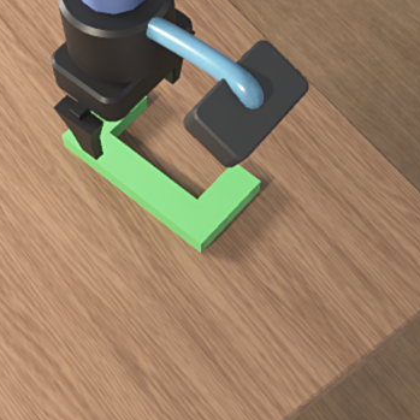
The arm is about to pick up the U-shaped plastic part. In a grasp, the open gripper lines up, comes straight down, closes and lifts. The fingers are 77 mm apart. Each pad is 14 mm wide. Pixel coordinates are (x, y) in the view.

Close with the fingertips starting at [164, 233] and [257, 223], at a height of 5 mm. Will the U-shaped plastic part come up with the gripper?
No.
